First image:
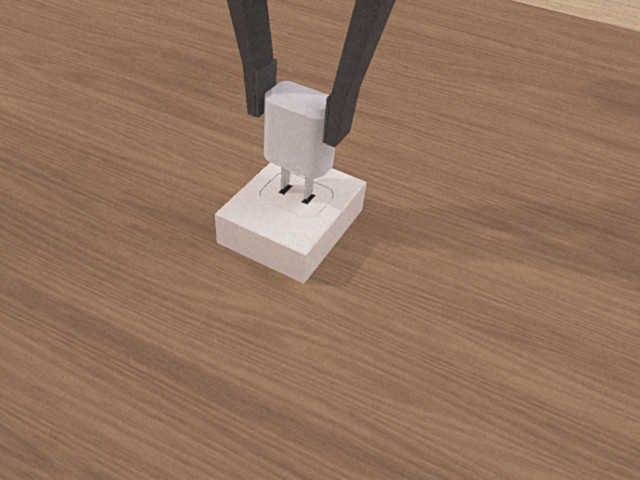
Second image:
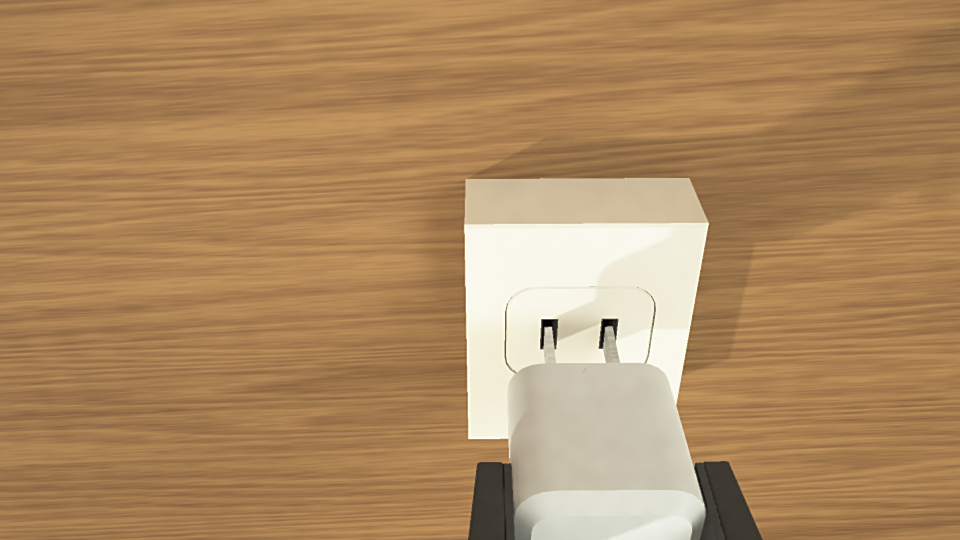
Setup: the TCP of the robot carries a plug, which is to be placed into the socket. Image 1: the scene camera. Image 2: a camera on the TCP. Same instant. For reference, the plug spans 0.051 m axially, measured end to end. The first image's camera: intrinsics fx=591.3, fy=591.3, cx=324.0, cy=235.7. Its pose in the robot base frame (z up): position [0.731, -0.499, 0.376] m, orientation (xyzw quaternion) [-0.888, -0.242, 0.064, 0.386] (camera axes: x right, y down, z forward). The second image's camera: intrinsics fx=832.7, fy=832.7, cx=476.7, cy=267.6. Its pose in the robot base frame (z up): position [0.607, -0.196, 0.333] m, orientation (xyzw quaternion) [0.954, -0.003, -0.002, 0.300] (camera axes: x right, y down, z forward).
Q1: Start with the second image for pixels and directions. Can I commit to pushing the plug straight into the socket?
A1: Yes. It's lined up and straight, so push it straight in.
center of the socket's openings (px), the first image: [296, 193]
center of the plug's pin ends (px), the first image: [296, 190]
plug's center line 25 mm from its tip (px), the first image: [299, 147]
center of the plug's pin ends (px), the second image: [577, 337]
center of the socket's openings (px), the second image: [578, 334]
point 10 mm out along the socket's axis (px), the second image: [583, 365]
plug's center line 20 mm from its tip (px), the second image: [588, 404]
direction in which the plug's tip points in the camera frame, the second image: [0.00, -0.57, 0.82]
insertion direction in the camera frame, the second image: [0.00, -0.57, 0.82]
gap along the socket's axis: 2 mm
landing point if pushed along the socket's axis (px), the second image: [576, 332]
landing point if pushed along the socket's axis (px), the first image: [296, 193]
